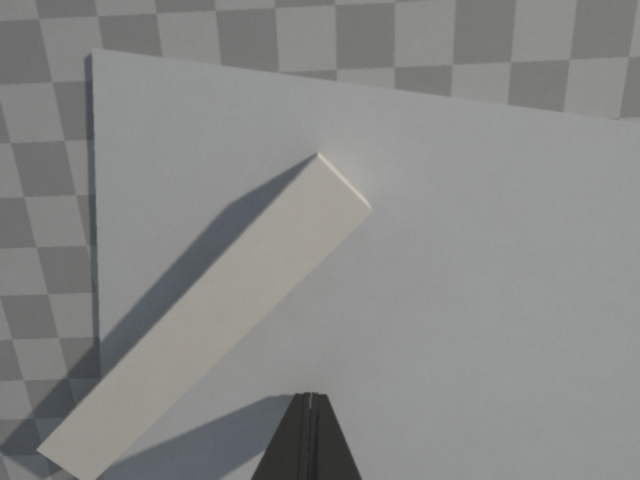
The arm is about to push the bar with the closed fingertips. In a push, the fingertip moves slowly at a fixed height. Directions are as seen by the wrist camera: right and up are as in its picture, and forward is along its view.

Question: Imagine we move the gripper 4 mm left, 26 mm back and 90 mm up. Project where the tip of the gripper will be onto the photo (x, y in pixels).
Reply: [293, 105]

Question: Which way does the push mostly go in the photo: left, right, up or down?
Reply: up

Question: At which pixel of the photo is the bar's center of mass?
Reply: [197, 327]

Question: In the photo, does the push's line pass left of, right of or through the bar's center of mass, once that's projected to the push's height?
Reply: Right of it

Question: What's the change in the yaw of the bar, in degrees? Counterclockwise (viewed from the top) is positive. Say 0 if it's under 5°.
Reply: 24

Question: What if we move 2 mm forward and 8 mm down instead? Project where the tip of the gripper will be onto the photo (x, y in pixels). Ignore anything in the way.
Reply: [310, 430]
